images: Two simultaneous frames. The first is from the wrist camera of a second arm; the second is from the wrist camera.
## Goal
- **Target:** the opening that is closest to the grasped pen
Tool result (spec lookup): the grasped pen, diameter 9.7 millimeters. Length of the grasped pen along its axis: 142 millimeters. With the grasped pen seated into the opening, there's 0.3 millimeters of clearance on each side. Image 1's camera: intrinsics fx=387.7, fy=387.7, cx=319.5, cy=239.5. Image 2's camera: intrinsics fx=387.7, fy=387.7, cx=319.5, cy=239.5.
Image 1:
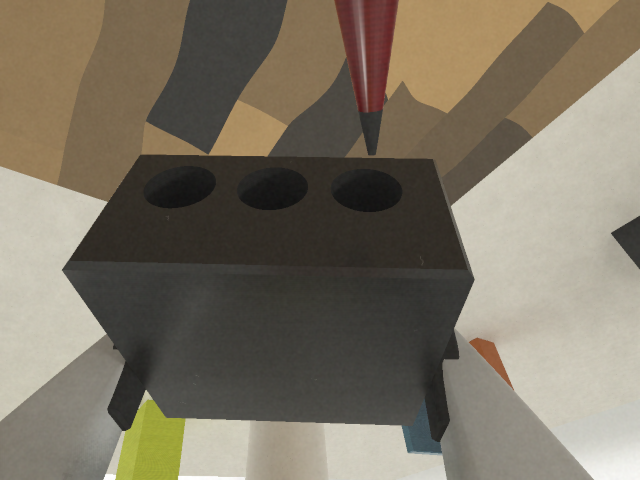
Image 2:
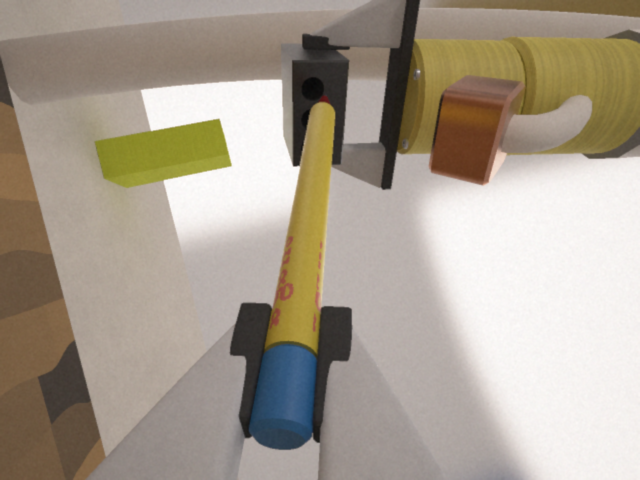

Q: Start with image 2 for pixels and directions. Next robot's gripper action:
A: Tilt the grasped pen's rear end 14 deg right and 6 deg up in the image, pivoting on its leading end. Shift the grasped pen 4.0 mm left. Then slide it straight in.
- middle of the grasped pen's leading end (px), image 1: (372, 154)
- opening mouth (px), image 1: (366, 189)
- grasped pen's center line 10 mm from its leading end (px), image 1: (369, 66)
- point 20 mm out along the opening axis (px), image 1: (380, 40)
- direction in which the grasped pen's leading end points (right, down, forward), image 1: [0.10, 0.86, 0.50]
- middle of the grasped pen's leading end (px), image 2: (325, 94)
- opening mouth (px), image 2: (312, 89)
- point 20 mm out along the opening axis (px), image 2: (321, 101)
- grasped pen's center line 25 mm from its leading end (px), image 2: (322, 118)
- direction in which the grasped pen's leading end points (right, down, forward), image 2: [0.06, -0.65, 0.76]
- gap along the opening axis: 8.2 mm
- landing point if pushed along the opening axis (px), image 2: (321, 89)
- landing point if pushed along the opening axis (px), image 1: (366, 206)
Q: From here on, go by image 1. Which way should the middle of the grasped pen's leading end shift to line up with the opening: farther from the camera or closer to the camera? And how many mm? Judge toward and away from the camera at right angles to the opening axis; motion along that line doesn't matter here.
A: 4.0 mm farther
